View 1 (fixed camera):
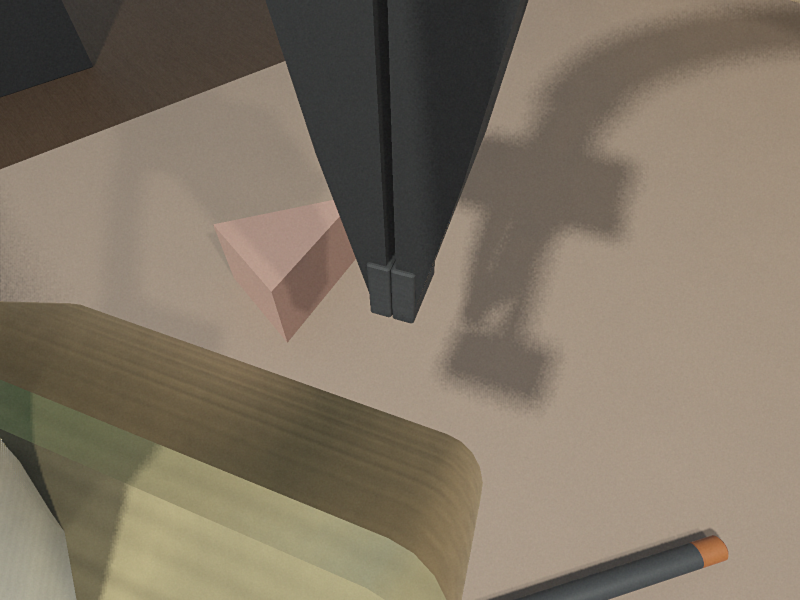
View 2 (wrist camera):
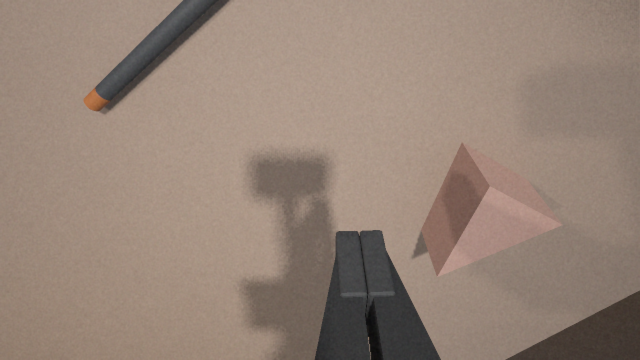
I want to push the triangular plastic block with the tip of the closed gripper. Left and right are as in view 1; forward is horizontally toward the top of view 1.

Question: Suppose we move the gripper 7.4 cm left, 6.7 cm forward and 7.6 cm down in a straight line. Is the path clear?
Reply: No
